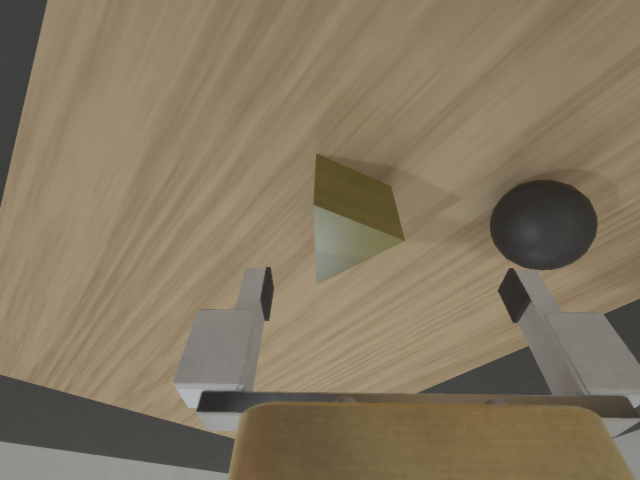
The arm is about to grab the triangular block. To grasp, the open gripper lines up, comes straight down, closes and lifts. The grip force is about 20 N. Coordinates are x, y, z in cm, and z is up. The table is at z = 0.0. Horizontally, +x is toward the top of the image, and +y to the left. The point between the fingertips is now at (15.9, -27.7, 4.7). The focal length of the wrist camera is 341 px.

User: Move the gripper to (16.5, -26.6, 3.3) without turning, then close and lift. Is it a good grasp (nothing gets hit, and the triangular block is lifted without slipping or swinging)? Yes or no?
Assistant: Yes

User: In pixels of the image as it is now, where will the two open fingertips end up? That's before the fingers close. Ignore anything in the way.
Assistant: (245, 238) and (463, 239)

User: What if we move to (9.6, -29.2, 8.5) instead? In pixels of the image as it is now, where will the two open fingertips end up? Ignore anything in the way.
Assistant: (312, 454) and (518, 457)

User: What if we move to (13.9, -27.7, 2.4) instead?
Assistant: (282, 270) and (466, 271)

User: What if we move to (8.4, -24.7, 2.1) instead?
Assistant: (236, 331) and (381, 332)
